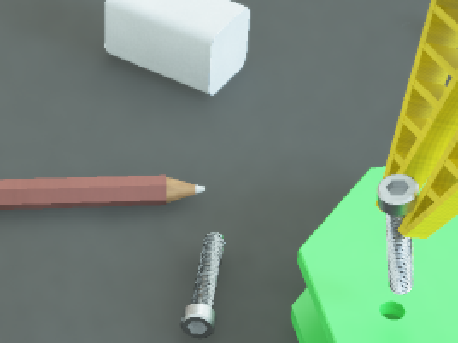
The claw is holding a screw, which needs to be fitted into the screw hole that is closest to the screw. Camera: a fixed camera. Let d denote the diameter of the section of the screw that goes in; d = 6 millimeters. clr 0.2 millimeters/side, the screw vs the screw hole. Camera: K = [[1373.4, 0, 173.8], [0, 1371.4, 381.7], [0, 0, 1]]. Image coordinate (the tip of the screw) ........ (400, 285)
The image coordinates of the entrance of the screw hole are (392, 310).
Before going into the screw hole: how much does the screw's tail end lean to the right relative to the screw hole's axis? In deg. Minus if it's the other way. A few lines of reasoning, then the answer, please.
Lower end at (400, 285)
30 mm back along its center line: (398, 201)
If it were straight, that would be at (420, 192)
The difference has a component of 20.0 px to the left
At about 4.46 px/mm, that's 20.0 / 4.46 = 4.5 mm
Its tail end leans asin(4.5 / 30) = 9° that way, so its lower end points to the right
Answer: -9
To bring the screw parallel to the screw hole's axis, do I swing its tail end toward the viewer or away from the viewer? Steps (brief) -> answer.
If it were straight, the screw would be seen about 46° from end-on
It's seen about 39° from end-on
Its tail end leans 46 - 39 = 7° toward the viewer, so its lower end points away from the viewer
Answer: Away
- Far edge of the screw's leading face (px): (402, 276)
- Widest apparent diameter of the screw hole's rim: 26 px
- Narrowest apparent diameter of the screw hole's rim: 18 px
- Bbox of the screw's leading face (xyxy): [388, 276, 412, 295]
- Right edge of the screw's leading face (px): (412, 287)
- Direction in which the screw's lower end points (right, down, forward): [0.15, 0.58, 0.80]
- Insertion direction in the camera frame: [-0.03, 0.66, 0.75]
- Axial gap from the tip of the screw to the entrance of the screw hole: 8.2 mm
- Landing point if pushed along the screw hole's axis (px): (395, 309)
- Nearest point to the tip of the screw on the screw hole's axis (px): (397, 287)
